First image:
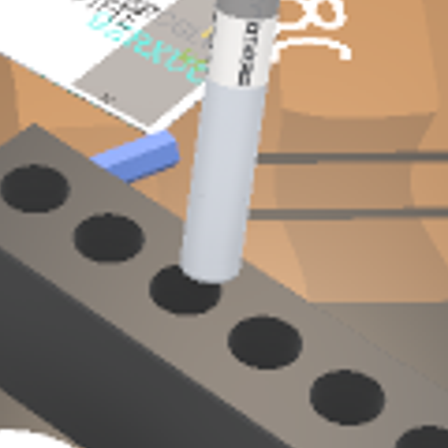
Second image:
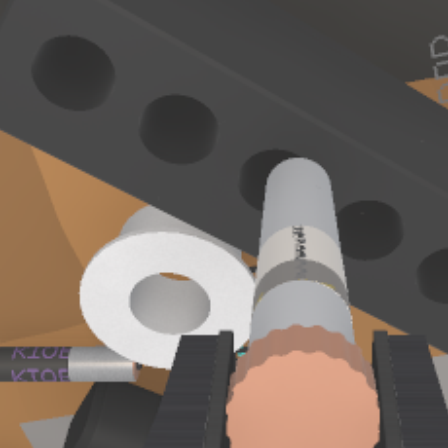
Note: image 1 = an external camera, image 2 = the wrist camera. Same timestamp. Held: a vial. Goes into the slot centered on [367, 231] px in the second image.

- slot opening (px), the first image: (264, 342)
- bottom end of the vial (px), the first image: (209, 271)
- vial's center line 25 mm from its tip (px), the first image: (224, 167)
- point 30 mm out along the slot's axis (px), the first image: (276, 242)
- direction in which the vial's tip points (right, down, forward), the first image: [-0.06, 0.85, 0.53]
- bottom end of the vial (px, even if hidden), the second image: (298, 188)
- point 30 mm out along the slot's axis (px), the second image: (375, 325)
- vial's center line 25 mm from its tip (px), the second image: (299, 225)
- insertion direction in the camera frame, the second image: [0.00, -0.56, 0.83]
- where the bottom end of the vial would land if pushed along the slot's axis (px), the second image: (298, 175)
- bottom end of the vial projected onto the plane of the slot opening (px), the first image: (207, 286)

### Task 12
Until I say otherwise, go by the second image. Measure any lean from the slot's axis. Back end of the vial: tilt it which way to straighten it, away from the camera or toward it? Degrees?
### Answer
Away from the camera, 18°

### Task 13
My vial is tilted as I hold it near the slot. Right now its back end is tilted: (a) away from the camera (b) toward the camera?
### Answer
b

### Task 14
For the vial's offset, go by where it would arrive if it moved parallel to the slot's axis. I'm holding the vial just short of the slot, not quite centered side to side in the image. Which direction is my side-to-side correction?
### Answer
Rightward.

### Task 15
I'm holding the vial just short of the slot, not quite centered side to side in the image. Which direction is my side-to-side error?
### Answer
Leftward.

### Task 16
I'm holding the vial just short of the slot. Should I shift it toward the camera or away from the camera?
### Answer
I should shift it away from the camera.

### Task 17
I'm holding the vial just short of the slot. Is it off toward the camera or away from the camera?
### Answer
It's off toward the camera.
